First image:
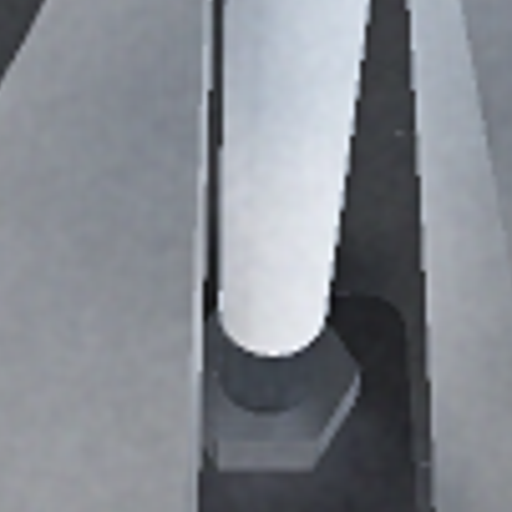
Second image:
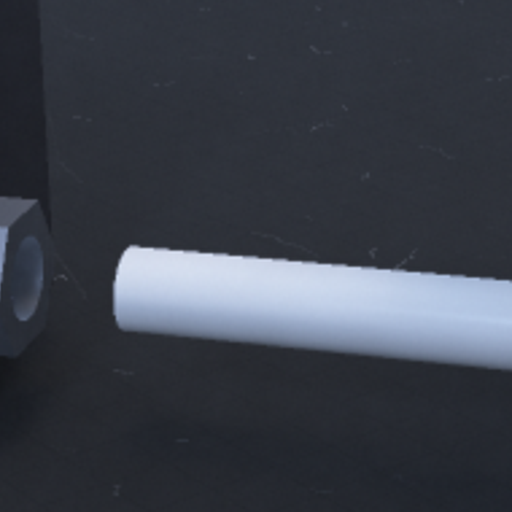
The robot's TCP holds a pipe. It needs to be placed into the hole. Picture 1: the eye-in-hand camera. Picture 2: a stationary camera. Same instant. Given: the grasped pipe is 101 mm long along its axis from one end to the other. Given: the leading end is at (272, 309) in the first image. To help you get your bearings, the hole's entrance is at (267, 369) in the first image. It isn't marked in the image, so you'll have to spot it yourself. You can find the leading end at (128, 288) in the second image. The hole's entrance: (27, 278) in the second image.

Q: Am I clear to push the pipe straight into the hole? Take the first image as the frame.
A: Yes. It's lined up and straight, so push it straight in.
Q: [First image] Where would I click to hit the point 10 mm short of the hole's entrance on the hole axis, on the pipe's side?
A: (270, 327)
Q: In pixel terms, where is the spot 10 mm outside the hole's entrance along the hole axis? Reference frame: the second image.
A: (99, 285)
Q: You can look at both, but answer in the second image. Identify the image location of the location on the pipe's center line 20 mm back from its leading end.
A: (279, 303)
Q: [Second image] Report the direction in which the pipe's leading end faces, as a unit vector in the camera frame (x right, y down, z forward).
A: [-0.93, -0.08, 0.35]
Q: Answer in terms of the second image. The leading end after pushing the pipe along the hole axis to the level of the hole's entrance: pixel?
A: (27, 279)
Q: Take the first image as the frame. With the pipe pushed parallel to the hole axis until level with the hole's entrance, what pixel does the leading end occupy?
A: (267, 369)
